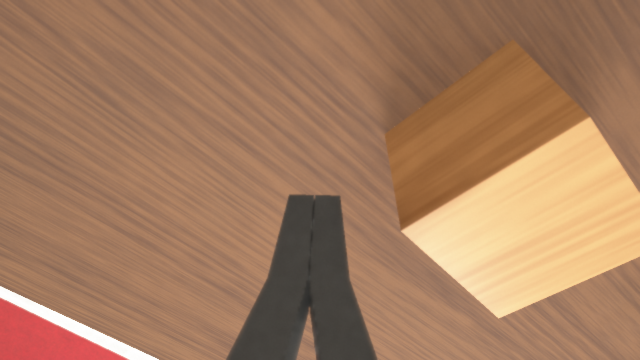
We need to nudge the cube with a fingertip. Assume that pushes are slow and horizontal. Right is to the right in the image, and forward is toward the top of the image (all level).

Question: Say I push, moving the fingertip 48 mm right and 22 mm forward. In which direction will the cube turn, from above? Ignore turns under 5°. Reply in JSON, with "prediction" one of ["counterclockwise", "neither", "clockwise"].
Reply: {"prediction": "clockwise"}
